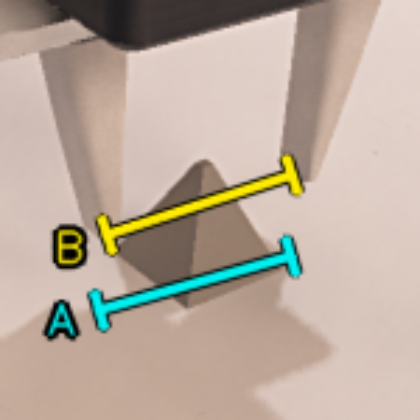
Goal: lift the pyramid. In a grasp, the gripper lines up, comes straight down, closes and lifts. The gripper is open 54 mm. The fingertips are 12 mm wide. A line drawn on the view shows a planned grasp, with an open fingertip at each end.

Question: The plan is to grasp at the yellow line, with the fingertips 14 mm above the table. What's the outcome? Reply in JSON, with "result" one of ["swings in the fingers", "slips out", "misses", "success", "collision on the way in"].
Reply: {"result": "success"}
